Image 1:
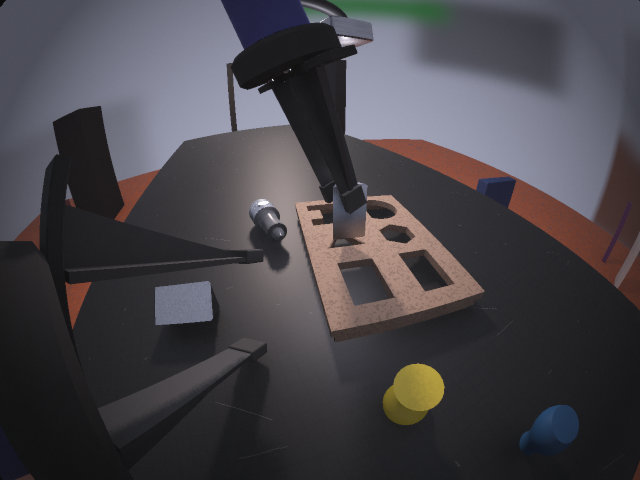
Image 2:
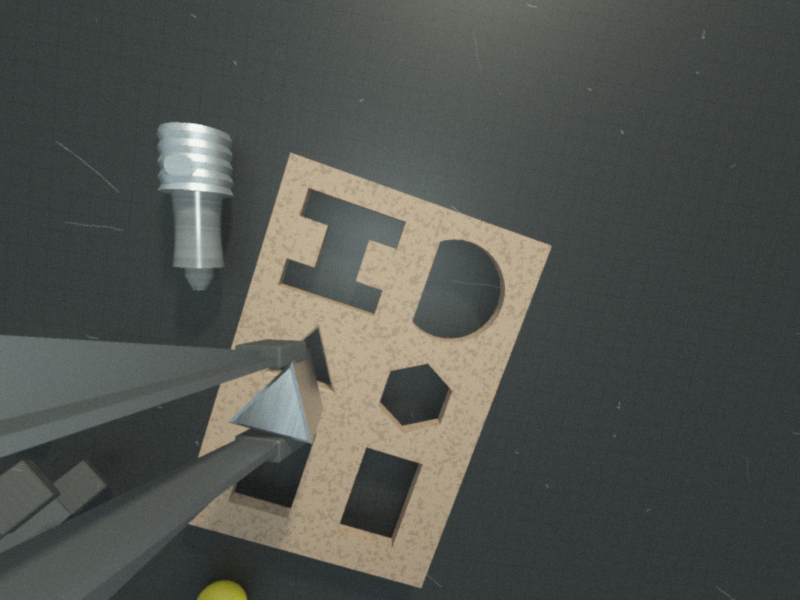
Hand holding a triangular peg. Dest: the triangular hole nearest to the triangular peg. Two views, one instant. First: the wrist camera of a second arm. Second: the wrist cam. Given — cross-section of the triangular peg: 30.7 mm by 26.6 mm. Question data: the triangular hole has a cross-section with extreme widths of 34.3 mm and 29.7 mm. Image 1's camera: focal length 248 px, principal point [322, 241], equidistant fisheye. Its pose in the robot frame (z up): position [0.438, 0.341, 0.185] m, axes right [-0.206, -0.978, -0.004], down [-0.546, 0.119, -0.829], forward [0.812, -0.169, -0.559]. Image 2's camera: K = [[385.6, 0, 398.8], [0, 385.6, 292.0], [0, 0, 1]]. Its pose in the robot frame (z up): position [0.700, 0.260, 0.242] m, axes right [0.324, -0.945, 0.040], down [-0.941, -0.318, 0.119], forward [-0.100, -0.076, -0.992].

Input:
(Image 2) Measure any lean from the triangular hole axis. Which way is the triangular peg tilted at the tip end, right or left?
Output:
Left
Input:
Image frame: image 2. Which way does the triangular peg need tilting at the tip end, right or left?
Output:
Right
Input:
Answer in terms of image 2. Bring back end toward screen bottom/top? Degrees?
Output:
Toward screen bottom, 8.2°
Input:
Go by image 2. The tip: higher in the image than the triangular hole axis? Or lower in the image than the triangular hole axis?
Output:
lower
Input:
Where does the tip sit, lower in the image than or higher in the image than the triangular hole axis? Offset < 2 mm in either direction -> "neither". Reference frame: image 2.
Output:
lower
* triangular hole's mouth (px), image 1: [344, 239]
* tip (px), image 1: [346, 235]
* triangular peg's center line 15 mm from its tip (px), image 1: [346, 220]
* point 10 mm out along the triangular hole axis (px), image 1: [344, 231]
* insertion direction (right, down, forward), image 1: [0.00, 0.83, 0.56]
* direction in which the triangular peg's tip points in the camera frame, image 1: [0.02, 0.91, 0.42]
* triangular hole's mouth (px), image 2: [305, 364]
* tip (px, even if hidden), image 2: [298, 381]
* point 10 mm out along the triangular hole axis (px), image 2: [301, 370]
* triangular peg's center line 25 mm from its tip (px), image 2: [289, 393]
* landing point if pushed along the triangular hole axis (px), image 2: [302, 374]
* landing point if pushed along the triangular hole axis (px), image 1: [345, 243]
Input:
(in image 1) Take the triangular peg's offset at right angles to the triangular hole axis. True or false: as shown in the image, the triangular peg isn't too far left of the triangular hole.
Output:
True
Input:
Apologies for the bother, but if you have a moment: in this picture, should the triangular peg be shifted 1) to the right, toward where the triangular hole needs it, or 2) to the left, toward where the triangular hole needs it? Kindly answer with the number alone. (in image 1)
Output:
2
